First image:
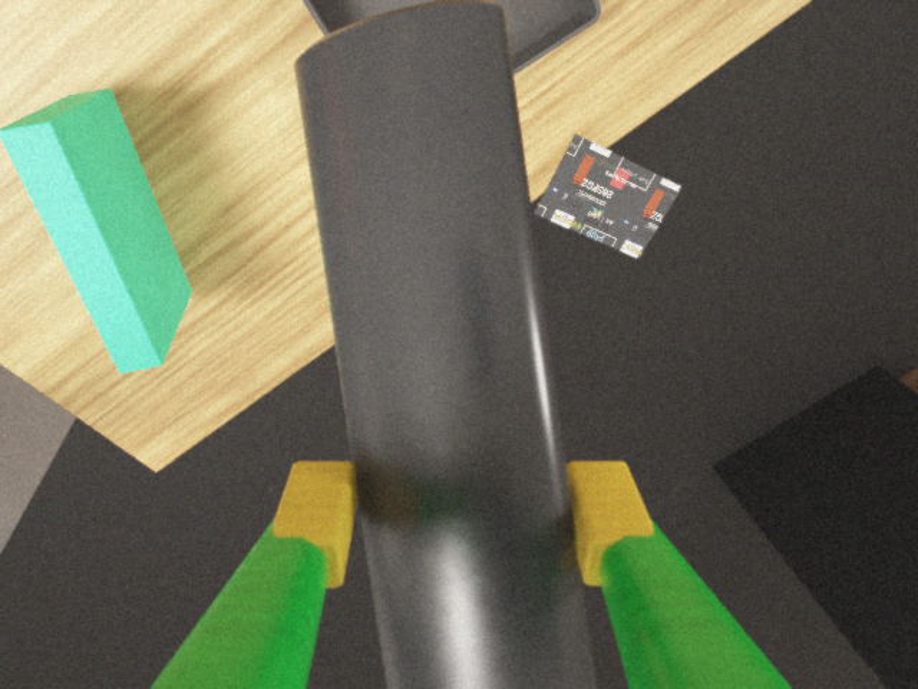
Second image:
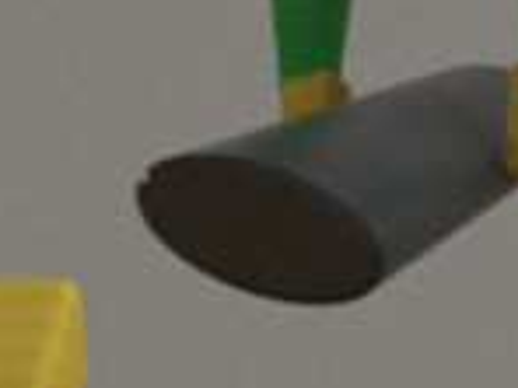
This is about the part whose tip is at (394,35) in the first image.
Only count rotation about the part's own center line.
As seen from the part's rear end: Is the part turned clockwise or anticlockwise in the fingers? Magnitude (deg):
20 degrees anticlockwise
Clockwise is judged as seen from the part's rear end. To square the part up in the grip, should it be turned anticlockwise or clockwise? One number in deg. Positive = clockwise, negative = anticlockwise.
20
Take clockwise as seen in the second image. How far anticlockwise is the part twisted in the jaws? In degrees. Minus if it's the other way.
-20
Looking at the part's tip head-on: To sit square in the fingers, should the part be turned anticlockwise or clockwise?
anticlockwise
